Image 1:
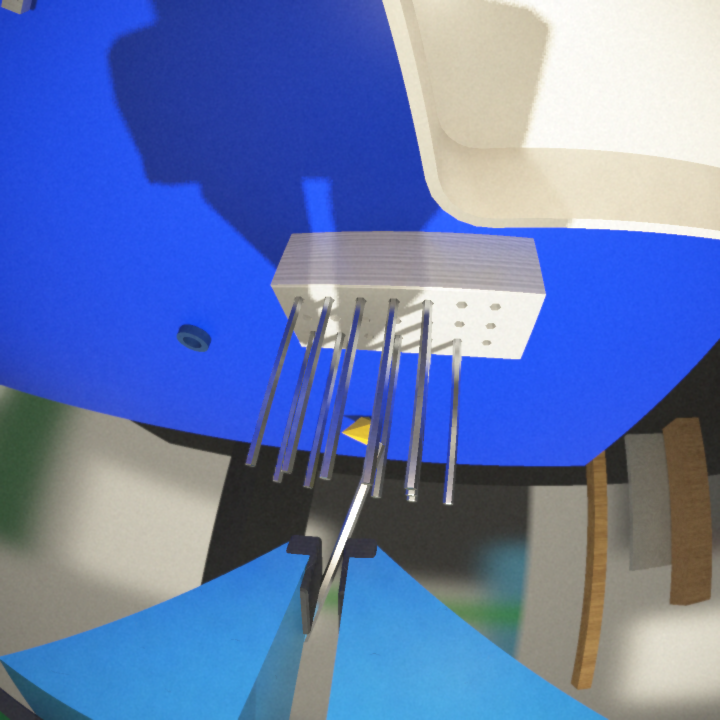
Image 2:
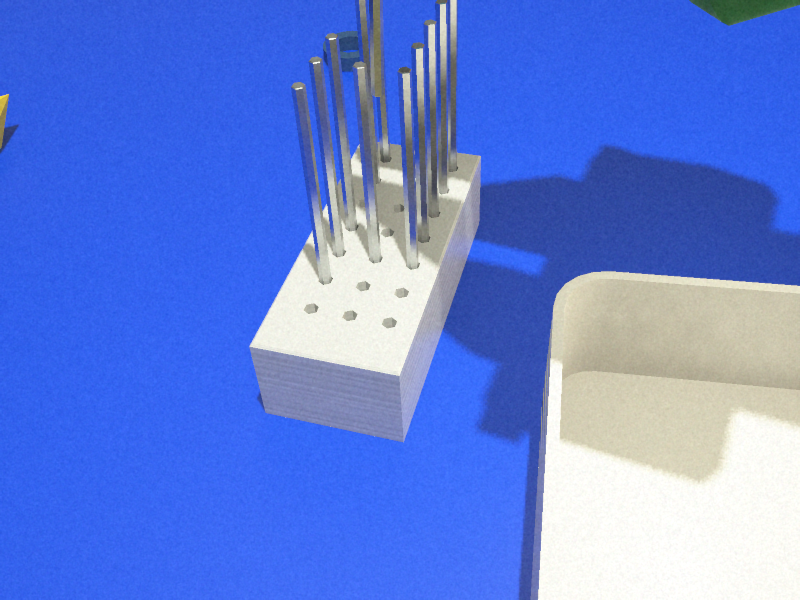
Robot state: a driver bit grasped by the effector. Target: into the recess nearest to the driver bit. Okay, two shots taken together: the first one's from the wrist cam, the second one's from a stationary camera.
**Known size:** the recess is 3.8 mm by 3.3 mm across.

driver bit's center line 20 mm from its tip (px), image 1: x=354, y=511
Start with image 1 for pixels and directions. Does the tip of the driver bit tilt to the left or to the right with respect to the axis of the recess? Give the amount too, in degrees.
11° right
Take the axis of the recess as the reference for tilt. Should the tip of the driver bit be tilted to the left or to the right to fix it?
The tip should be tilted to the left.
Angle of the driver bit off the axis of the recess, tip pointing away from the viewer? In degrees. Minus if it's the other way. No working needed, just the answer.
-3
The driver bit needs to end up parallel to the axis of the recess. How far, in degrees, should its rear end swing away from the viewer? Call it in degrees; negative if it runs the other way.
-3
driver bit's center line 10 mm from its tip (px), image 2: x=376, y=52
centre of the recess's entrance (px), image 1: x=396, y=320
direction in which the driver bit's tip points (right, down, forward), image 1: [0.35, -0.83, 0.43]
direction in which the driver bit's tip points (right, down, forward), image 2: [0.00, 0.83, 0.55]
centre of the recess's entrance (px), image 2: x=387, y=232
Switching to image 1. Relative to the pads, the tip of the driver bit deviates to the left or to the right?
right
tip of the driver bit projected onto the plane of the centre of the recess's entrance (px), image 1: x=396, y=320
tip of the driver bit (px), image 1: x=380, y=443
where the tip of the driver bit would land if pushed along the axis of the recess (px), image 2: x=387, y=233
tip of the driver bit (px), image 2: x=377, y=95
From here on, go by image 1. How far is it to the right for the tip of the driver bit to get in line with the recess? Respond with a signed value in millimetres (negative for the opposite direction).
-0.2
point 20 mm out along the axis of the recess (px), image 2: x=383, y=171
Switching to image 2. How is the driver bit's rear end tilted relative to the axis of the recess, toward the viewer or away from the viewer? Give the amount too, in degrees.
11° away
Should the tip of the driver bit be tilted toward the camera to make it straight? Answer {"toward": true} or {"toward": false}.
{"toward": false}
